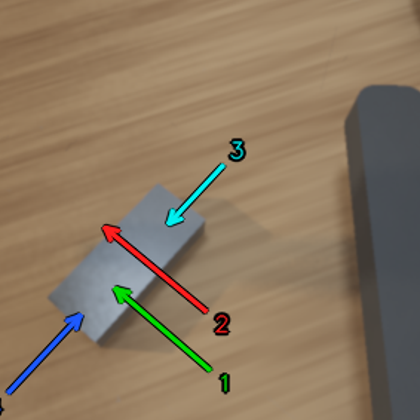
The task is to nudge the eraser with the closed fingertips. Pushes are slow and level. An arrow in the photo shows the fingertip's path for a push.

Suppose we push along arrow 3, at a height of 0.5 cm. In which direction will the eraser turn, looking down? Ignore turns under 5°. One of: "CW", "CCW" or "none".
none
